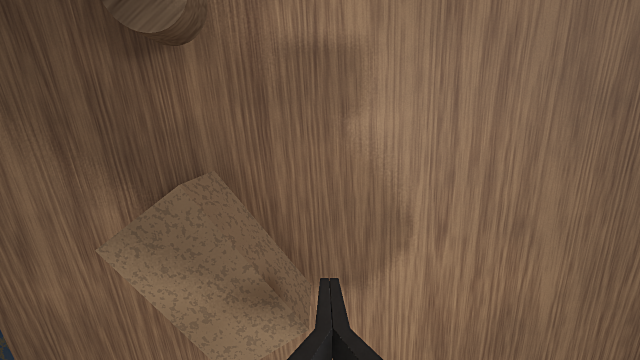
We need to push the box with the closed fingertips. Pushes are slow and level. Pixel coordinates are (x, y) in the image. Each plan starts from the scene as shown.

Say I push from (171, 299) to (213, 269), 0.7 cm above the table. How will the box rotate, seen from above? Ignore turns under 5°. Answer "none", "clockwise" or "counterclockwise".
none

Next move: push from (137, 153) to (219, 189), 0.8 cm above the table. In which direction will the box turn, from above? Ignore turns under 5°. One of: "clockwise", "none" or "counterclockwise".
clockwise

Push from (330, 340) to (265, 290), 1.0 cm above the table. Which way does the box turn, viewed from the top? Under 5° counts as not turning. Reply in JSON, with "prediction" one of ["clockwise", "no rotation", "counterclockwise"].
{"prediction": "no rotation"}

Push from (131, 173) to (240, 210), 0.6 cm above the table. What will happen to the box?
It slides, and turns clockwise by about 30° (seen from above).

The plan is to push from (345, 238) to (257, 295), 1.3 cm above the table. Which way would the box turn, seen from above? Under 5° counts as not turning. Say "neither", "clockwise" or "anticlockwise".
clockwise

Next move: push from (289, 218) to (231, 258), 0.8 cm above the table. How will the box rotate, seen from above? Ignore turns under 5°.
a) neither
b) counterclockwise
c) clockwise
a
